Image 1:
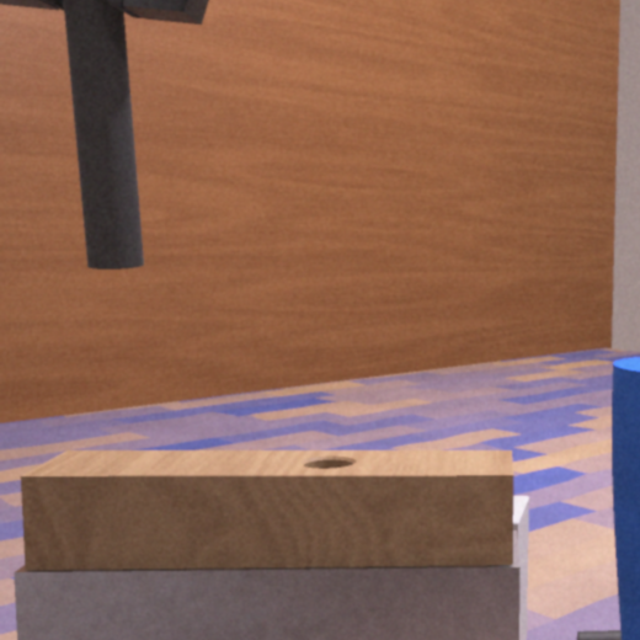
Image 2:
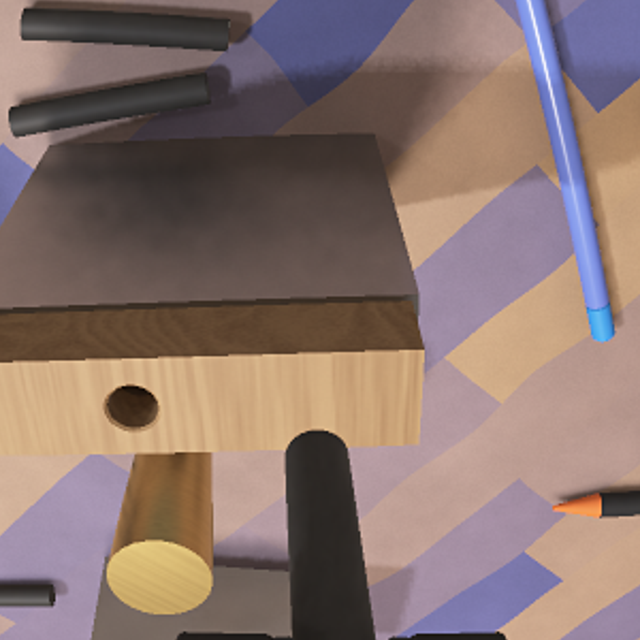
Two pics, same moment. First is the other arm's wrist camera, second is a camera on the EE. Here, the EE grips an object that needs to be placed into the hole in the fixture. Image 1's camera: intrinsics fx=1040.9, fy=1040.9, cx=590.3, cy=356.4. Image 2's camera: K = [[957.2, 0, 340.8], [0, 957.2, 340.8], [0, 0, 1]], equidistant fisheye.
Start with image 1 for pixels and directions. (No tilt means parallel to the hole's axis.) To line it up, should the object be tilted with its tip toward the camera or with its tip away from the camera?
Tilt it 6° with its tip toward the camera.

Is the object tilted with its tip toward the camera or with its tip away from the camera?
It's tilted 6° with its tip away from the camera.

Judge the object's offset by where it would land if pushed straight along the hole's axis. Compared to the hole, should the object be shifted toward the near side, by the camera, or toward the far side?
Toward the far side, 10 mm.

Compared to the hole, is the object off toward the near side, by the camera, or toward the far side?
Toward the near side, 10 mm.

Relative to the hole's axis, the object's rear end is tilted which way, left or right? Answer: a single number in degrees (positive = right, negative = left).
-2

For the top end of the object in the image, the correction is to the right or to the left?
right
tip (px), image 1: (116, 265)
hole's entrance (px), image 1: (328, 462)
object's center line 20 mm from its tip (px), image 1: (106, 149)
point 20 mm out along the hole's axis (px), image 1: (327, 363)
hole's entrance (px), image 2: (132, 408)
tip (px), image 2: (316, 457)
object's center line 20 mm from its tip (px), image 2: (324, 543)
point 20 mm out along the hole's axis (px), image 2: (119, 476)
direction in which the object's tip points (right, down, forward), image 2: [-0.07, -0.43, 0.90]
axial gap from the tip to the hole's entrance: 40 mm
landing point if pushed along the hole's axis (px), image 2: (307, 315)
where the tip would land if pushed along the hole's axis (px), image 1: (124, 486)
